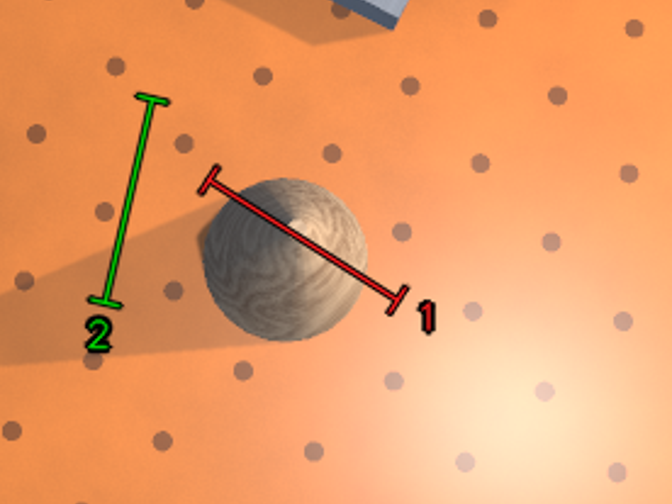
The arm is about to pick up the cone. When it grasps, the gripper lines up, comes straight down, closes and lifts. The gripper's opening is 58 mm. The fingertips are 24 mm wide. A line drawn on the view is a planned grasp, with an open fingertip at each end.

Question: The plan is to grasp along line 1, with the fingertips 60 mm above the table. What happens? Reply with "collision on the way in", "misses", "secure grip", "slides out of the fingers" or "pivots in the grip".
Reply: secure grip
